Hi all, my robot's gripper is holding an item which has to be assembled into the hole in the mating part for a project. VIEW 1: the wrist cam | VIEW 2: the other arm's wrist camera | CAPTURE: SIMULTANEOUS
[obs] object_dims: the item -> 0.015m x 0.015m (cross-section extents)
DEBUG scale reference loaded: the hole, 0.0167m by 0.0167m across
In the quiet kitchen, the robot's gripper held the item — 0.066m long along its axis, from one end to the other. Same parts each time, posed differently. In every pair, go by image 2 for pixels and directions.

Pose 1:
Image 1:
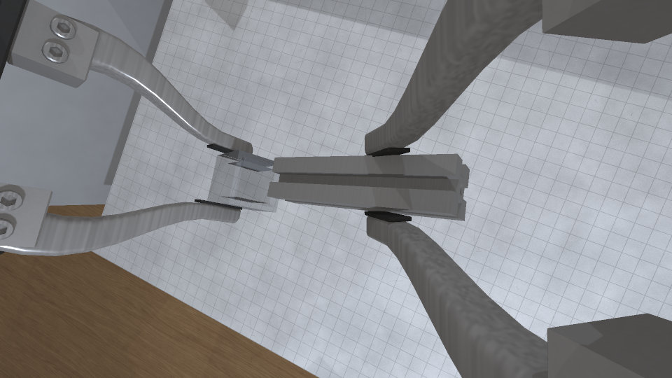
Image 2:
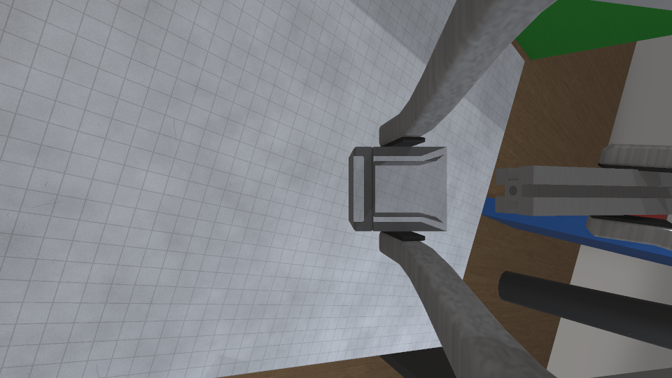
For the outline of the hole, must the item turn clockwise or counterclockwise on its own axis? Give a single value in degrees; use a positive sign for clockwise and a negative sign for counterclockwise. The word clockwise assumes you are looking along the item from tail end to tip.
0
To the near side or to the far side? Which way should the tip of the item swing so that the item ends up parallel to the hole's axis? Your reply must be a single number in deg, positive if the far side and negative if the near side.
+12
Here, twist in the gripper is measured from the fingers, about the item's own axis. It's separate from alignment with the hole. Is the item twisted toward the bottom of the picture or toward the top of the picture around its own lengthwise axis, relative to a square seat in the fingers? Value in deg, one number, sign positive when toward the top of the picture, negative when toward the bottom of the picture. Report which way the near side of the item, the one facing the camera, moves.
+13
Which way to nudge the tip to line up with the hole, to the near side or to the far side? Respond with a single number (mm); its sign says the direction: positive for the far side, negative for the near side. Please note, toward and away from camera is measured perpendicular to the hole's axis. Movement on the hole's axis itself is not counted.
+2
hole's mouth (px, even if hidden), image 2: [432, 189]
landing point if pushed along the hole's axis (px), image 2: [434, 190]
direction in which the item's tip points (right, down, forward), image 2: [-0.97, -0.01, -0.23]

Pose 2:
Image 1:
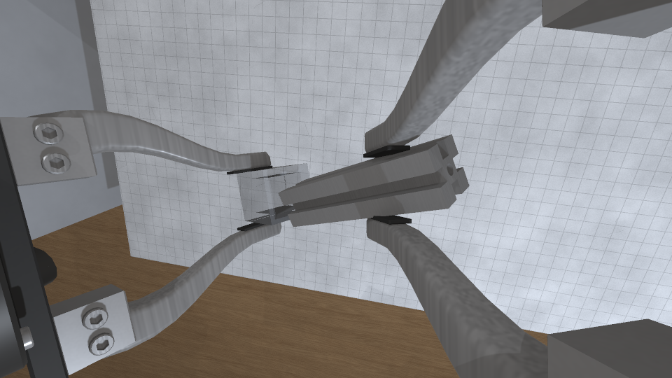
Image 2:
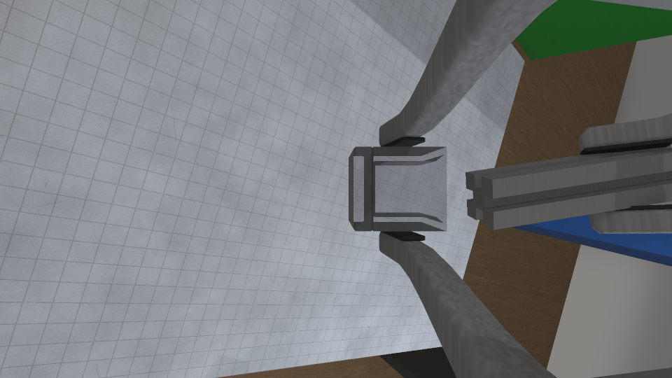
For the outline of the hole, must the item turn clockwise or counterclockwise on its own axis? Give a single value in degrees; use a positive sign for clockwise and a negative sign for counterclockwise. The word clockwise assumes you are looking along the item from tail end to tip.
+12
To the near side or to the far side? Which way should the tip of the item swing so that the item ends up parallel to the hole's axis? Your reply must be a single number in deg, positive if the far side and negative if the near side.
+2
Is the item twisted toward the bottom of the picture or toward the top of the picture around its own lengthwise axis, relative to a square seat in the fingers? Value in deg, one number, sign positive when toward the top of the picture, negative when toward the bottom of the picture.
-21
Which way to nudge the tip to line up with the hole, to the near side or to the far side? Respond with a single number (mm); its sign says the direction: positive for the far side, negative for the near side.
+5
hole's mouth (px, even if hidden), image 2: [432, 189]
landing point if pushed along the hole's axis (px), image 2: [437, 199]
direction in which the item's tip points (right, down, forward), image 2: [-0.99, 0.15, -0.05]

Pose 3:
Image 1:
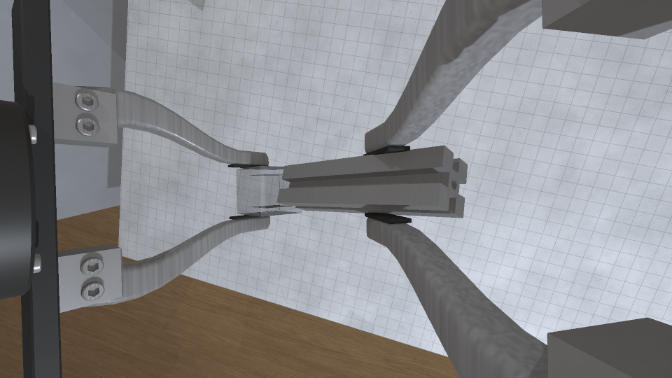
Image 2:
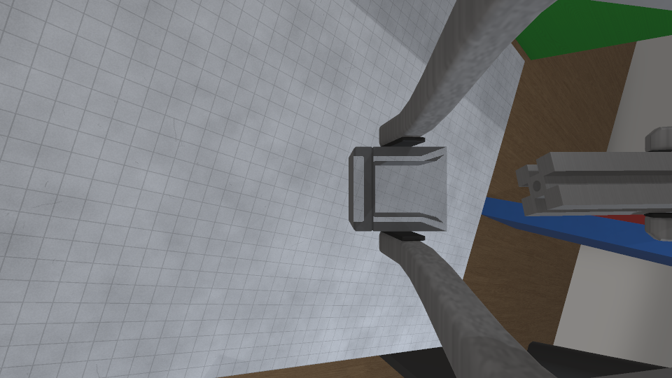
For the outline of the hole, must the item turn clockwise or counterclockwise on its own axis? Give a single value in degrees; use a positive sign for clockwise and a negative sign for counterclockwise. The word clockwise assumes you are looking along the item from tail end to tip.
-16
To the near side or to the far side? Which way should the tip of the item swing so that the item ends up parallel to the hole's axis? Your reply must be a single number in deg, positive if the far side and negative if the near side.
+2
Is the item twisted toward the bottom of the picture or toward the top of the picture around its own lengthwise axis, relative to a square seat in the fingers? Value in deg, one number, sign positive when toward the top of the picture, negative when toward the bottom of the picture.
+16
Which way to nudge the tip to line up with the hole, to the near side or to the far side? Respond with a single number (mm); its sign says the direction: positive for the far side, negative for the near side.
+11
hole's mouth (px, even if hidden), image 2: [432, 189]
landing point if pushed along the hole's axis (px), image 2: [445, 186]
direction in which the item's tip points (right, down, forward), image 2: [-1.00, 0.01, -0.06]

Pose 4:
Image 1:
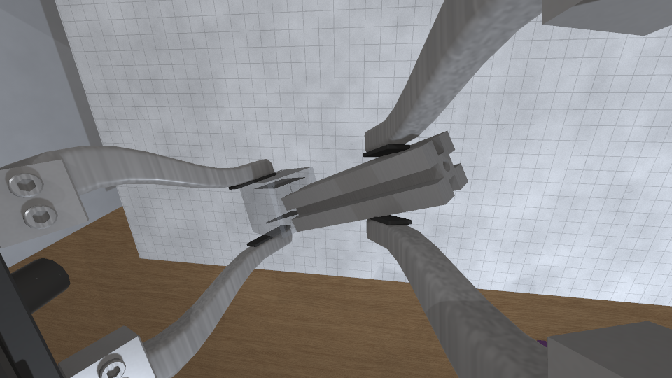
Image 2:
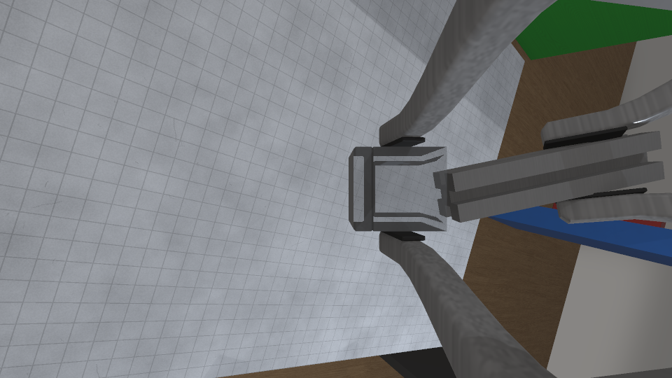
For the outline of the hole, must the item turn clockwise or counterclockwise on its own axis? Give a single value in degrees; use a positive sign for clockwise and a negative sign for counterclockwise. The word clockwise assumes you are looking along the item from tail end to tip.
+5
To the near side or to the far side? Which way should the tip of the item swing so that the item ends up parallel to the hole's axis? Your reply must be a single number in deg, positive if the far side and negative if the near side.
+1
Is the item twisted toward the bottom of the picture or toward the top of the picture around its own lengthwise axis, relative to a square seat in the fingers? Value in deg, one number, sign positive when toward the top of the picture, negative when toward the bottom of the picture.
-21
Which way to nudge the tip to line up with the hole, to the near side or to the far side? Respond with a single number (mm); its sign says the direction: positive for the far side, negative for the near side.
+1
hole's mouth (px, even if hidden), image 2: [432, 189]
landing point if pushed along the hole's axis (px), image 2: [433, 195]
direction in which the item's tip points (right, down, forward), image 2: [-0.98, 0.20, -0.04]

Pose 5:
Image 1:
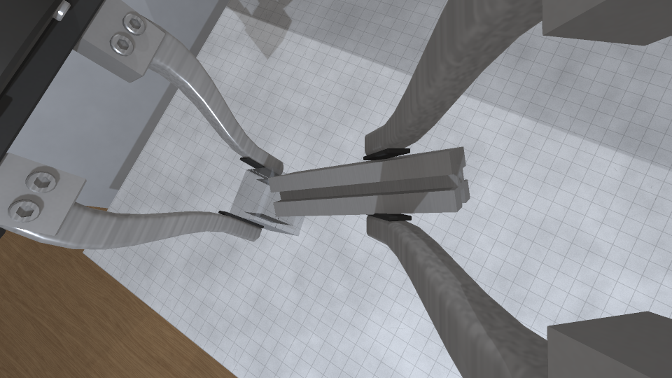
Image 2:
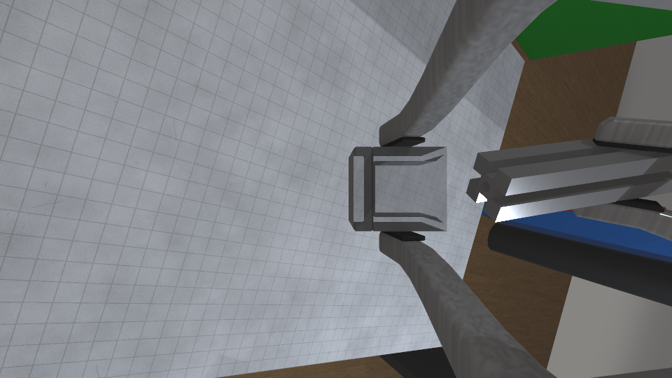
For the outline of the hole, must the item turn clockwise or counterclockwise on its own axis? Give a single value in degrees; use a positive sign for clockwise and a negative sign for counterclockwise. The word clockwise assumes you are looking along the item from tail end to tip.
+35
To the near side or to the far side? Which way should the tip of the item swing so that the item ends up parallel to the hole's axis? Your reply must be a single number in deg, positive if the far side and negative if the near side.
+9
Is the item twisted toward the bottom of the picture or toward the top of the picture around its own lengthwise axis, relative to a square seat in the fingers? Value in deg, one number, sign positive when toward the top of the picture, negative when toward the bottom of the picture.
-10
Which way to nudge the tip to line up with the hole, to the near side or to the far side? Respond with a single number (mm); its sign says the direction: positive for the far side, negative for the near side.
+9
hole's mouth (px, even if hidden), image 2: [432, 189]
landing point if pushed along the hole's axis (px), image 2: [443, 186]
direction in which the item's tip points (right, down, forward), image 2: [-0.98, 0.13, -0.16]
